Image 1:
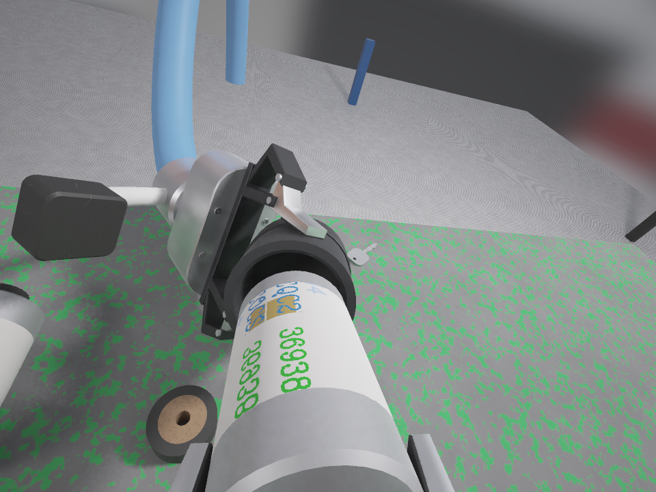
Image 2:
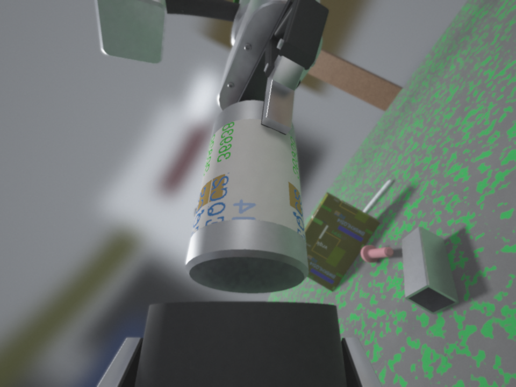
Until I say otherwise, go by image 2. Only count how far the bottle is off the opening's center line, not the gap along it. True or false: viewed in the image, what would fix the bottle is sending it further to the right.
False
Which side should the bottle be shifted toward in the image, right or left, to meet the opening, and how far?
Left, 0.7 mm
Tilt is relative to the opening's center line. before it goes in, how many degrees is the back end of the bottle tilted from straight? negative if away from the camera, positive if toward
-9°
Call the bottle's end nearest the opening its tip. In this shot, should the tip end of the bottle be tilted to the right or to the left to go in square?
It should be tilted to the right.
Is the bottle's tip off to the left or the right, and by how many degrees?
The left, 2°
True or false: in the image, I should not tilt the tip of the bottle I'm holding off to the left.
True
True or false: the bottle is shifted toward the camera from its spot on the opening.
False
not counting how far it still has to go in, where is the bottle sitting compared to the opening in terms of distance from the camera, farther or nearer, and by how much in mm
farther, 3.0 mm
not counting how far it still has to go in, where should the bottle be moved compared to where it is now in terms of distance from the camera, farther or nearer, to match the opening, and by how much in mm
nearer, 3.0 mm
